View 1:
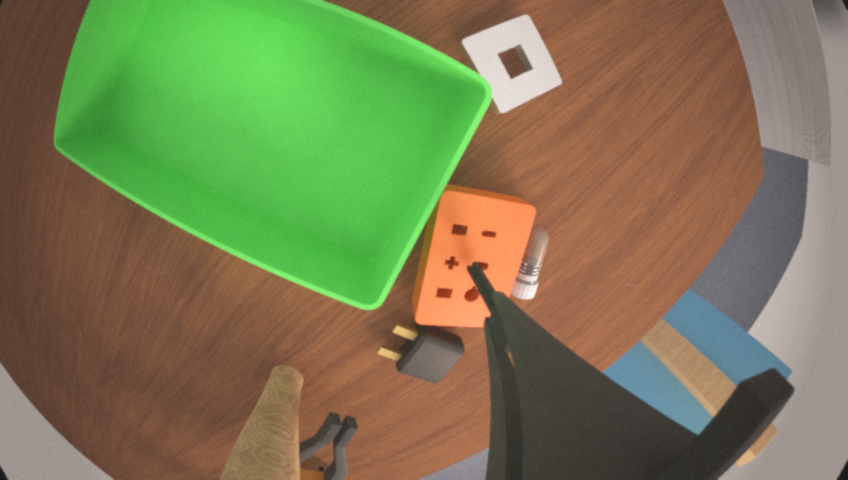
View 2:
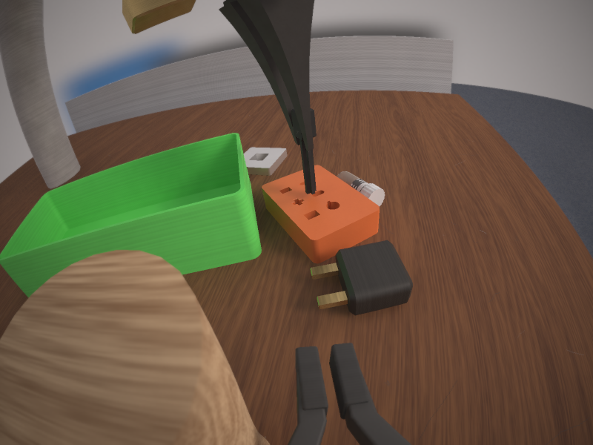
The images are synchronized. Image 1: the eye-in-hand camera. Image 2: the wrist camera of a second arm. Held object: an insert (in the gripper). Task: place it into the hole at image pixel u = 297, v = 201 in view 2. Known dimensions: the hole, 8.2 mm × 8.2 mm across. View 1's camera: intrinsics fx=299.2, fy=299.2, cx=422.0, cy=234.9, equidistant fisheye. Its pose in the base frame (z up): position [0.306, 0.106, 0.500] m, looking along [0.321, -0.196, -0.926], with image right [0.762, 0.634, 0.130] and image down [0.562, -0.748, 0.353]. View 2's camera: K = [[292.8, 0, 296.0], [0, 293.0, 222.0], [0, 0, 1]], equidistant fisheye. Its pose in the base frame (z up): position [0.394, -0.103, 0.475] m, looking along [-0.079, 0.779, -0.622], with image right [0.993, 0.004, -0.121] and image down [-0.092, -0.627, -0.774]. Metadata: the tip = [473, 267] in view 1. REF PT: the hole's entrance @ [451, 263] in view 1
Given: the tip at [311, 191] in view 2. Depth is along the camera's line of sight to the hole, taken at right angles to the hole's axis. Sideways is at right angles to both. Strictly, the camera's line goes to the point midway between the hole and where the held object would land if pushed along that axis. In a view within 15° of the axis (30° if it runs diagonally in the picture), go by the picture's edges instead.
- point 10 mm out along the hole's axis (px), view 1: [455, 271]
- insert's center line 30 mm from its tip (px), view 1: [490, 297]
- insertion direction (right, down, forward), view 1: [-0.13, -0.35, 0.93]
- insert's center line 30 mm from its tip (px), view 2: [307, 155]
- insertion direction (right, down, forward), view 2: [0.12, 0.77, 0.62]
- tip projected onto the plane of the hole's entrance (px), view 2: [311, 195]
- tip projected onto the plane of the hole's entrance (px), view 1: [471, 264]
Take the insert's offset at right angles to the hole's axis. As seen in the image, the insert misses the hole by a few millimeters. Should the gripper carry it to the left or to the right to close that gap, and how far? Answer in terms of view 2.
To the left, 10 mm
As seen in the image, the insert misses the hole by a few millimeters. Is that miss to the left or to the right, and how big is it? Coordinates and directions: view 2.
To the right, 10 mm
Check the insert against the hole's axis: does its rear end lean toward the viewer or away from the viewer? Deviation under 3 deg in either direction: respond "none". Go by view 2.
none
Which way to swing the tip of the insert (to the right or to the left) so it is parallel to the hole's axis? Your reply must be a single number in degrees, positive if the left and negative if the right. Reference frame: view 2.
0
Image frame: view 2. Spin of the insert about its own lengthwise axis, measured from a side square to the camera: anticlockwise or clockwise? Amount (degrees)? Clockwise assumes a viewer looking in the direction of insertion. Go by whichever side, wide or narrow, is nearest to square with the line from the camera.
Hard to tell from this view: probably between 13 deg anticlockwise and 52 deg anticlockwise. I'd look again from closer, or from another side.
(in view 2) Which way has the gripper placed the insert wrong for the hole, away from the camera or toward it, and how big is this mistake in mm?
Away from the camera, 5 mm.
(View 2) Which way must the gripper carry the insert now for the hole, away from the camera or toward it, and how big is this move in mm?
Toward the camera, 5 mm.
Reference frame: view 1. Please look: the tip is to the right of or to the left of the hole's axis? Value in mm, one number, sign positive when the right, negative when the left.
9
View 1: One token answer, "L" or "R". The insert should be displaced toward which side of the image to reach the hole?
L
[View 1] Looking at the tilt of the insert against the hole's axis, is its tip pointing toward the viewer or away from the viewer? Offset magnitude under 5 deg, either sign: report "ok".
ok
